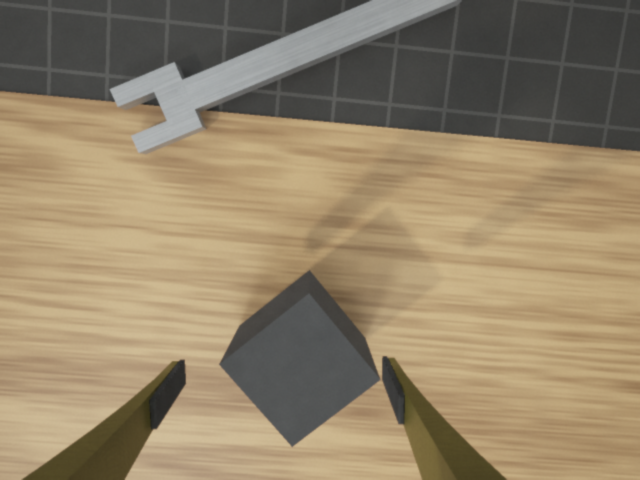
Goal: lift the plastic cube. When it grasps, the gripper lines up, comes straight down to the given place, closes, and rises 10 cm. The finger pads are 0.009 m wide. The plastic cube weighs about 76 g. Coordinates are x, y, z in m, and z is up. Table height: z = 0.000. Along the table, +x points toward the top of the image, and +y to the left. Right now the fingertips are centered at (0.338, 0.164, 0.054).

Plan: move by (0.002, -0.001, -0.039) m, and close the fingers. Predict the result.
It slips out as the fingers close.

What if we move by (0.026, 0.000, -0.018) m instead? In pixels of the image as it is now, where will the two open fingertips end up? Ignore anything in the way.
(197, 285) and (375, 282)

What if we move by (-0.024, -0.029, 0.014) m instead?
(266, 459) and (476, 455)
